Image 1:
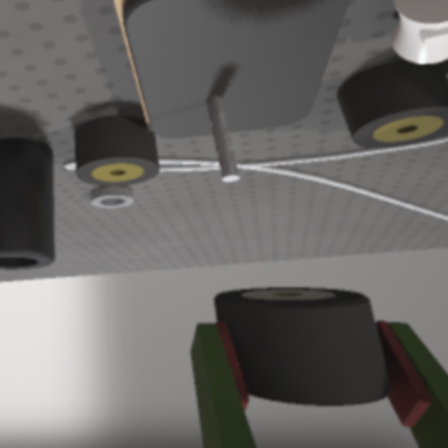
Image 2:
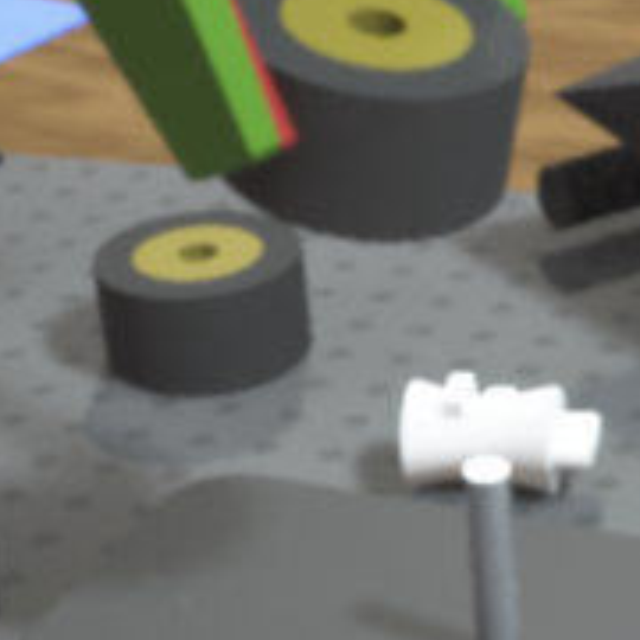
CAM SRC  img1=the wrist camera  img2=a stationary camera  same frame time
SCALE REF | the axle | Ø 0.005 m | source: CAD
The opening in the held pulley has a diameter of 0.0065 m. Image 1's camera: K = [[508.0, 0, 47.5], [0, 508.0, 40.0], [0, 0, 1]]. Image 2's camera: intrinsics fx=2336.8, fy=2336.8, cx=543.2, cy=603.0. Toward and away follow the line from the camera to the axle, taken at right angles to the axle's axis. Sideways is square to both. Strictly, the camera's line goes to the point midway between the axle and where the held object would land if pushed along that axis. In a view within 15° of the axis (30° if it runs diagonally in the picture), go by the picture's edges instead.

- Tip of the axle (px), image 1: (231, 178)
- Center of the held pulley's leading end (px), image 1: (286, 294)
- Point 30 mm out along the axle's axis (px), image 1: (255, 290)
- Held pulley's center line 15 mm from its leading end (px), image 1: (301, 369)
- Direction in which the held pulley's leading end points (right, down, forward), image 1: [-0.04, -0.93, 0.36]
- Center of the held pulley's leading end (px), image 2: (358, 166)
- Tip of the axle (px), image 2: (486, 469)
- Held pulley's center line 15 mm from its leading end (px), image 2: (374, 43)
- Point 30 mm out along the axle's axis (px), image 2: (470, 226)
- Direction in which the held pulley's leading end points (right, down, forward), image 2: [-0.16, 0.76, 0.63]
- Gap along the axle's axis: 33.0 mm
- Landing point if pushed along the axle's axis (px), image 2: (382, 429)
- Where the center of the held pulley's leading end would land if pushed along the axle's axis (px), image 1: (253, 158)
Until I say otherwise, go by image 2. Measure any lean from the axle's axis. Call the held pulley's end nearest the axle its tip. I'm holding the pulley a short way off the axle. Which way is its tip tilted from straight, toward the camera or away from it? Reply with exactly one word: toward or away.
away
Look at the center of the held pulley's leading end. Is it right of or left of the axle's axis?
Left
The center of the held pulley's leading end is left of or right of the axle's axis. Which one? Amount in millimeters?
Left, 11.7 mm
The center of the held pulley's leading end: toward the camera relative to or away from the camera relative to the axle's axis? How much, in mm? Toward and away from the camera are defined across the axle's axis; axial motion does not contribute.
Away, 11.5 mm
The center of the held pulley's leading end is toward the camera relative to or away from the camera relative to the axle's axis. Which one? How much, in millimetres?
Away, 11.5 mm
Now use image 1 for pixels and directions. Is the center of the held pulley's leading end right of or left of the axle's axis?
Right
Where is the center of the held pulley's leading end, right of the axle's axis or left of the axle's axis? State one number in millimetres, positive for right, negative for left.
7.0
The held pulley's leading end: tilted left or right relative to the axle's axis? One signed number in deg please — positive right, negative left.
3.3
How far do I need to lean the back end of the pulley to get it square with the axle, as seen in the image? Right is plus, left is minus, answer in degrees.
3.3°
